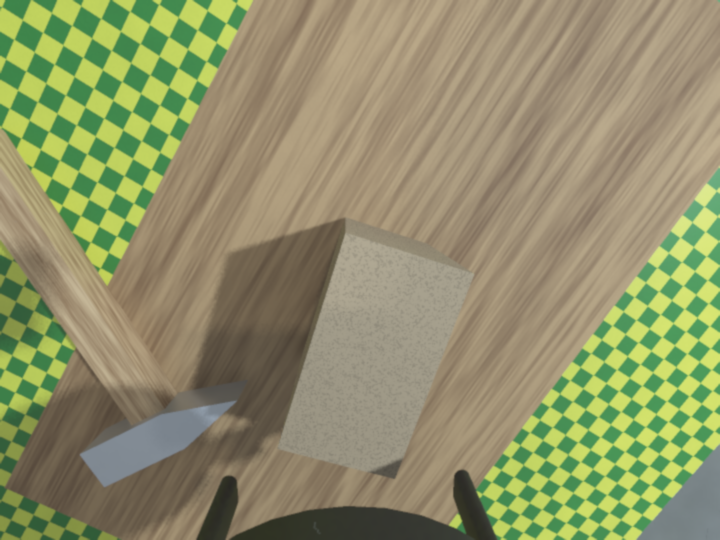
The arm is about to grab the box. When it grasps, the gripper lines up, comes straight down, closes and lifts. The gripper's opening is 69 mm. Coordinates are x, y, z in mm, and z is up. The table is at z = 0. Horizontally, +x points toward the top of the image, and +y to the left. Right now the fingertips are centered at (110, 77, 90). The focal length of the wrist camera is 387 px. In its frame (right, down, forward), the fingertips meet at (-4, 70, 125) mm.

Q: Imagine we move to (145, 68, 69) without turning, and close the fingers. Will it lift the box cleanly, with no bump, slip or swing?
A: Yes

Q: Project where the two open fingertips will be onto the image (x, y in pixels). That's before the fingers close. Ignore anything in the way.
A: (274, 360) and (466, 358)

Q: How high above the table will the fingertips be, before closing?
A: 69 mm
